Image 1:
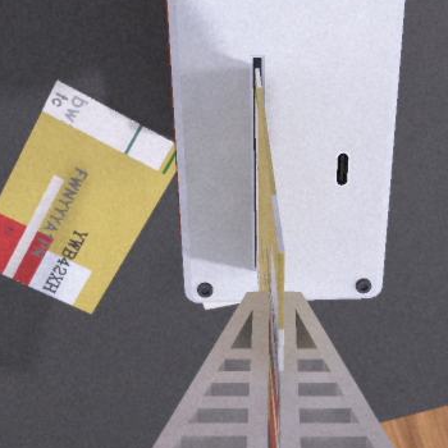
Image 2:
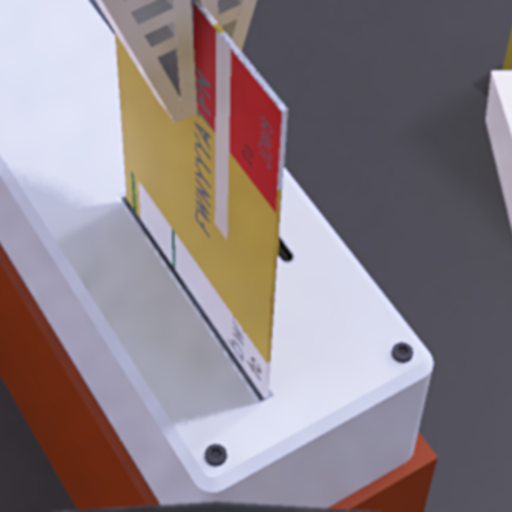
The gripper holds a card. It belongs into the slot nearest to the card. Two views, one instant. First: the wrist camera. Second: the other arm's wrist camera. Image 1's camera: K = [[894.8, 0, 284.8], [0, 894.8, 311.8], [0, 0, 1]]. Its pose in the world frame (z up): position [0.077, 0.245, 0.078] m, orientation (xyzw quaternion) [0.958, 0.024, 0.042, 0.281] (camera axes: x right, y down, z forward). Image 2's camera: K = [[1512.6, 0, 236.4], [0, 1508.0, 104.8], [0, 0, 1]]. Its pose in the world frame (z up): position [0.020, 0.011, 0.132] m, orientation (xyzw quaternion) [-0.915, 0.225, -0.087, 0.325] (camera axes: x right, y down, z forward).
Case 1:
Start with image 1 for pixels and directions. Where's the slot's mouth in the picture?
(258, 170)
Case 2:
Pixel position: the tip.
(257, 177)
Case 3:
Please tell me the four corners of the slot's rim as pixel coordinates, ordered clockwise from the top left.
(252, 59), (261, 59), (262, 267), (255, 267)
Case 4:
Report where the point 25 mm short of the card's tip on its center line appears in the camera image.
(262, 225)
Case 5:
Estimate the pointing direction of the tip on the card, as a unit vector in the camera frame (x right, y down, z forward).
[-0.07, -0.54, 0.84]
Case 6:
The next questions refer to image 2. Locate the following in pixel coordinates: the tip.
(193, 292)
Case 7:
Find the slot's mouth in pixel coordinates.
(191, 290)
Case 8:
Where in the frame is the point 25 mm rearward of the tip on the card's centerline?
(193, 220)
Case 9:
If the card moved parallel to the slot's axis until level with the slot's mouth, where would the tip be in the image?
(193, 295)
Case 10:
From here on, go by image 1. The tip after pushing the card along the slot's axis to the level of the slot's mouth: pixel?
(257, 175)
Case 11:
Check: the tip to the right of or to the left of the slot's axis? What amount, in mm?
0 mm
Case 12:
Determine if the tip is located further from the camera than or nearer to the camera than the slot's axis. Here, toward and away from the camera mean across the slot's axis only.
further
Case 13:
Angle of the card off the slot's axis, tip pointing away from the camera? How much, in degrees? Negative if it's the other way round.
0
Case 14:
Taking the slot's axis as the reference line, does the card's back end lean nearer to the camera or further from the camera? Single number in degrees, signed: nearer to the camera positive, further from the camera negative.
0
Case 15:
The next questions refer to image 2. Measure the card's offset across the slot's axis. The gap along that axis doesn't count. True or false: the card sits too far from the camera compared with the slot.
False
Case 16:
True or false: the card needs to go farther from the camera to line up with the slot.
True
